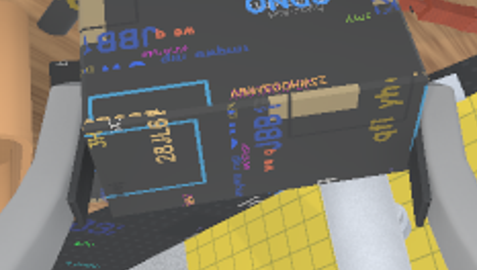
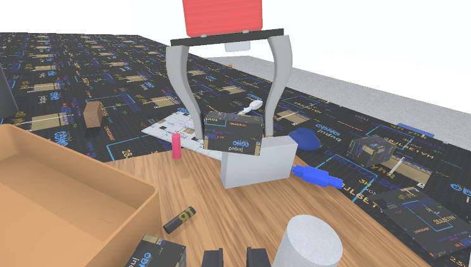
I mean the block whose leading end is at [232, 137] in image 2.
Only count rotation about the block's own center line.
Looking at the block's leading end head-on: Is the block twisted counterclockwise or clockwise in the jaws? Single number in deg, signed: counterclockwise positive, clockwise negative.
-10.3
